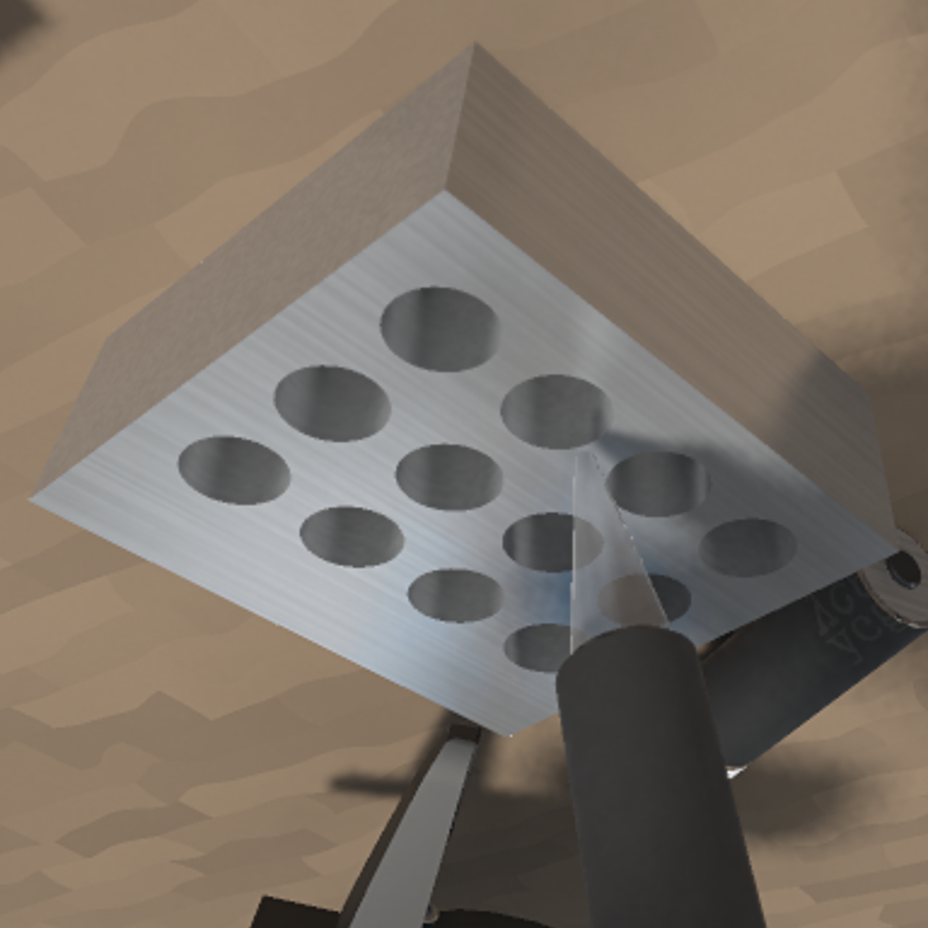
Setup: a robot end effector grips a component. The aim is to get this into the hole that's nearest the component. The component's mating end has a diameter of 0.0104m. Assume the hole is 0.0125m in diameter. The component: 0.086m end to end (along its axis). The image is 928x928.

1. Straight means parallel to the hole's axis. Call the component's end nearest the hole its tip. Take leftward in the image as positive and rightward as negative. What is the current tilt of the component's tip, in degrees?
11°

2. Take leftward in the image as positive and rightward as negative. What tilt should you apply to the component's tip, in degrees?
-11°

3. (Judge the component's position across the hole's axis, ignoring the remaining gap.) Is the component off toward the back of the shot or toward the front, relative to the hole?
Toward the back

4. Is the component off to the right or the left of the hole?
It's off to the right.
